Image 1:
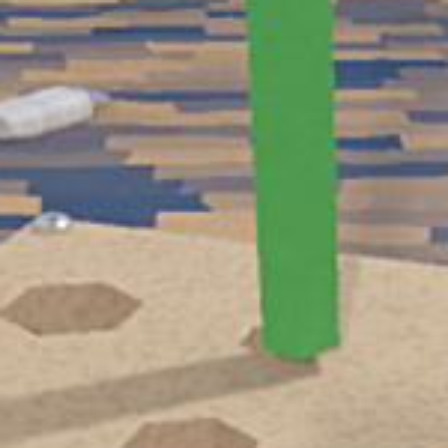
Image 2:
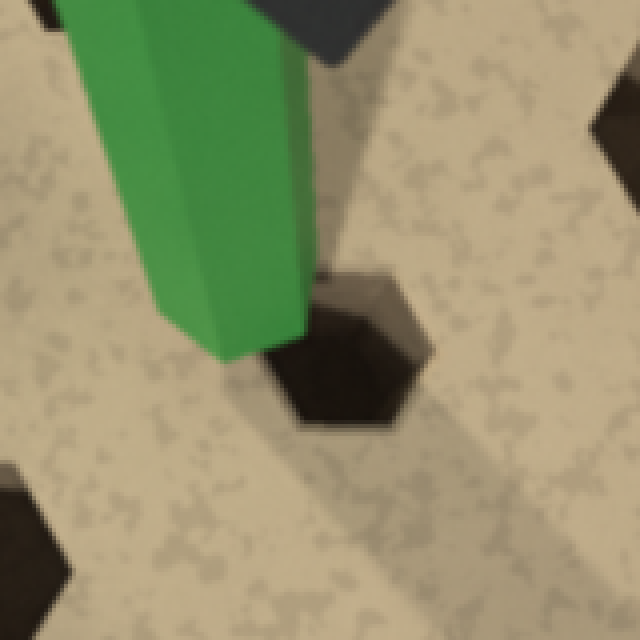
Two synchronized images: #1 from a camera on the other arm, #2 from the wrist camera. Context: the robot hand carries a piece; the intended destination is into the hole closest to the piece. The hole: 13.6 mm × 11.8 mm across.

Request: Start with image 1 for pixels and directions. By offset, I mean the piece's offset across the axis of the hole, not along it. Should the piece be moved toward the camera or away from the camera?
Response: away from the camera

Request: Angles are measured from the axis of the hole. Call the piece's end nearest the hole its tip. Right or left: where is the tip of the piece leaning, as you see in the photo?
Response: right

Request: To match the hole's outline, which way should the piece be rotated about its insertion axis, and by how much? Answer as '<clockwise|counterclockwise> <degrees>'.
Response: clockwise 21

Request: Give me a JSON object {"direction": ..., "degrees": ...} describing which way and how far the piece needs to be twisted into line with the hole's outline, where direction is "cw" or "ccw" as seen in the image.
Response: {"direction": "cw", "degrees": 21}

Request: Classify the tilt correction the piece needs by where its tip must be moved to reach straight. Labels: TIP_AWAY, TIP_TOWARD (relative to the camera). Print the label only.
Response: TIP_TOWARD

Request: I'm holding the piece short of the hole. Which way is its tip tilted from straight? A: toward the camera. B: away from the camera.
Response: B

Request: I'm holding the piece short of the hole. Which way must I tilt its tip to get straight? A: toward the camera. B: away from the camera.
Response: A

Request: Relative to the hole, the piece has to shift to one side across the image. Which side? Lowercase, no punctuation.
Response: left

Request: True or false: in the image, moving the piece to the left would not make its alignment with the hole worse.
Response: True

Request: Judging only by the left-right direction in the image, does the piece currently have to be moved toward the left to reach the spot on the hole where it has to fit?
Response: Yes
